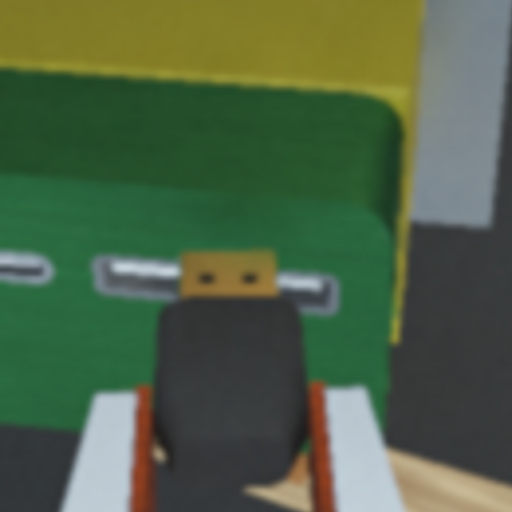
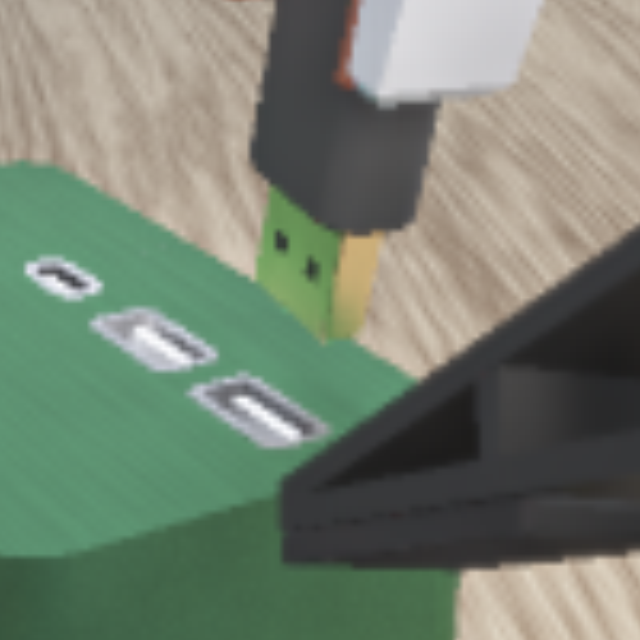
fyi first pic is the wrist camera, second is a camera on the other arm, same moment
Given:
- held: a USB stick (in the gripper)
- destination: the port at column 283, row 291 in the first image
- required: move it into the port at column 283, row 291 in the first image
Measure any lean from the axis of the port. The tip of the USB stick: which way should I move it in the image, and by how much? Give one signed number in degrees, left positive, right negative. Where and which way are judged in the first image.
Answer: -9°

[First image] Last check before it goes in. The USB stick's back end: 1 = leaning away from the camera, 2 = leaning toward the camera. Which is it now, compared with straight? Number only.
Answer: 2

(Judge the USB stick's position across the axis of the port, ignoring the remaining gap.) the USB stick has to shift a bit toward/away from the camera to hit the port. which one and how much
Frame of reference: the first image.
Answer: away, 7.8 mm

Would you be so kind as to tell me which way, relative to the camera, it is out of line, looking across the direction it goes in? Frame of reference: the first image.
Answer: Toward the camera

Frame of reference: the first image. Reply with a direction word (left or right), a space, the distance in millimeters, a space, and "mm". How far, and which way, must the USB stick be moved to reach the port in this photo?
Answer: right 7.7 mm

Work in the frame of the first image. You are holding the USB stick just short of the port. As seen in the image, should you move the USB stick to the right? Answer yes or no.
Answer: Yes

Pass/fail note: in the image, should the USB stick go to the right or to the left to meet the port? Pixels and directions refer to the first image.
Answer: To the right
